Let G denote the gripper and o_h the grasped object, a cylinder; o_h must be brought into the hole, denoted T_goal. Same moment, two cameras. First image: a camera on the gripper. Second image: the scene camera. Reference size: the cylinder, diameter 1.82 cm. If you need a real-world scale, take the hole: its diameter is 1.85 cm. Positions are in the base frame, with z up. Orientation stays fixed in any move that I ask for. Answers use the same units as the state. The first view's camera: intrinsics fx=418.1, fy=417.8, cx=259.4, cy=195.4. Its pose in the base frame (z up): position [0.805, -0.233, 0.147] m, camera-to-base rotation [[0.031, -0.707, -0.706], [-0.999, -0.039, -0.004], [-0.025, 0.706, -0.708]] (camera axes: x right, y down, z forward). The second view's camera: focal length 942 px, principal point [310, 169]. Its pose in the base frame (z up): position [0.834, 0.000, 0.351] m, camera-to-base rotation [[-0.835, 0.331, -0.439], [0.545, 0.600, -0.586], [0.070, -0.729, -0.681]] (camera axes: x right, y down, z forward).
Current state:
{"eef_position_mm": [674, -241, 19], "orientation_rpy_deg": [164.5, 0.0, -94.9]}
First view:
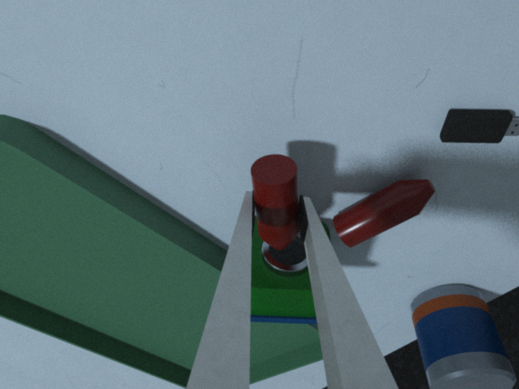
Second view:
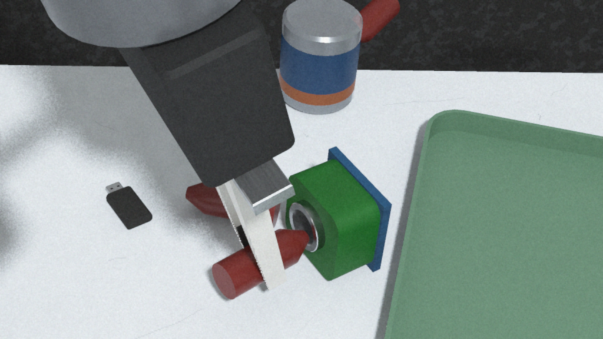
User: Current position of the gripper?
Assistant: [674, -241, 19]
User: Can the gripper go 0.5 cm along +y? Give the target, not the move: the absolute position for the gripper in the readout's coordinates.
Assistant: [674, -236, 19]
